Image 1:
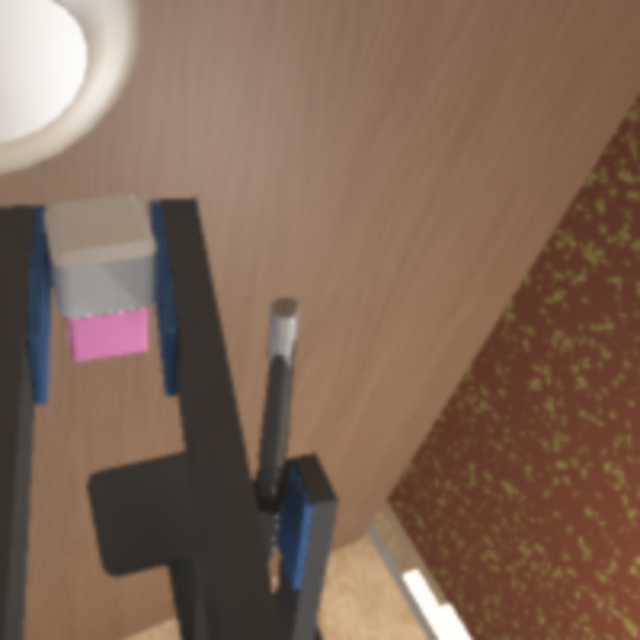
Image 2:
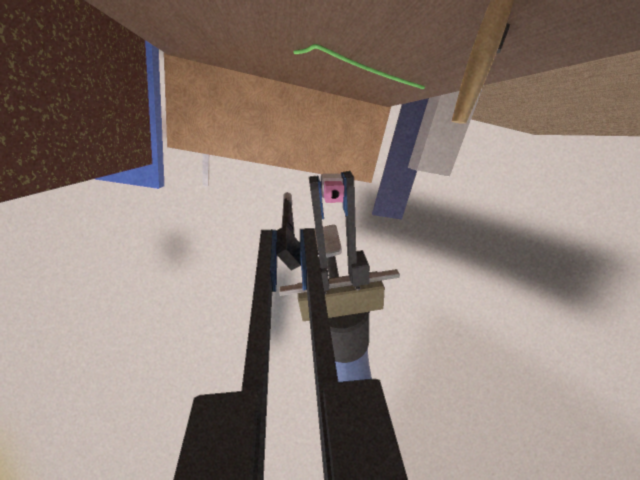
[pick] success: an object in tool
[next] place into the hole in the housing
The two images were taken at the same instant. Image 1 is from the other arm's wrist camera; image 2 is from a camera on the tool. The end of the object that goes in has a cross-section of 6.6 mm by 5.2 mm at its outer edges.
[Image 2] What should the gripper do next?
Tilt the object's back end 4 deg closer to the camera, pivoting on its leading end. Twist it 32 deg clockwise, as seen from its back end. Shift the object 34 mm right and 6 mm farther from the camera. Then push it straight in.
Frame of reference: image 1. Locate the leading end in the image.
(287,307)
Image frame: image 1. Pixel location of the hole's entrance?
(104,329)
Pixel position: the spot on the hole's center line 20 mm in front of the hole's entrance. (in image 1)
(109,403)
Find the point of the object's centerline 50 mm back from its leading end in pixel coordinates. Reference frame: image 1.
(270,482)
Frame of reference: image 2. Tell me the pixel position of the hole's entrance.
(334,194)
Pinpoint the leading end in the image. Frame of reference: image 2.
(287,196)
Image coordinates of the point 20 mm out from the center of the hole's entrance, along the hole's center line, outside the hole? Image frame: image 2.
(339,206)
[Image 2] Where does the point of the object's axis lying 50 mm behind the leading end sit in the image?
(288,237)
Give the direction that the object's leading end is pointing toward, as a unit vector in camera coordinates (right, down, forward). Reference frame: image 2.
[-0.11, -0.62, 0.78]
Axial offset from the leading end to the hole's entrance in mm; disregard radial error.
1 mm
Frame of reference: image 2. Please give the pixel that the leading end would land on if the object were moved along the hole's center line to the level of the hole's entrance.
(287,195)
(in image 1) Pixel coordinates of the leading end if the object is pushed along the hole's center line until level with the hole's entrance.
(287,302)
